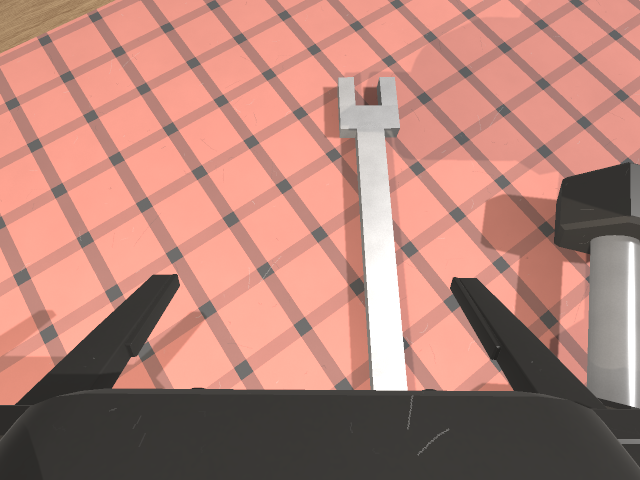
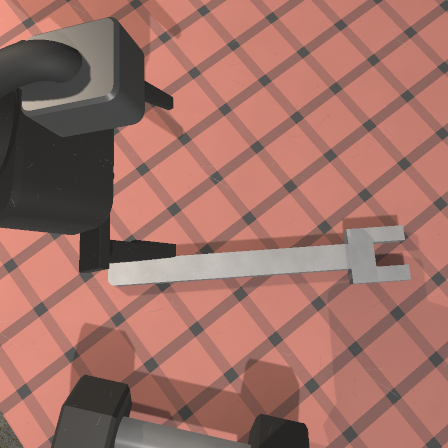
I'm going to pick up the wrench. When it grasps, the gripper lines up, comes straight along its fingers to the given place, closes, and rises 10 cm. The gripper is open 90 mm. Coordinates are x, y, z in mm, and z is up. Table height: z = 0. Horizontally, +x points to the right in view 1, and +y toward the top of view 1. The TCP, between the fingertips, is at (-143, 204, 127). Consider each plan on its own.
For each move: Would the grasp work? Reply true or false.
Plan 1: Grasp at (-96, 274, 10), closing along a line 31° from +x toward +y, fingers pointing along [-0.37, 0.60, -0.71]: false
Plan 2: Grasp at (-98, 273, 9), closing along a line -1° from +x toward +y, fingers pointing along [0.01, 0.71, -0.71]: true
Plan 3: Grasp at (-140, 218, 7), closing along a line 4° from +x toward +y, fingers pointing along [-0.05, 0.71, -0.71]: false
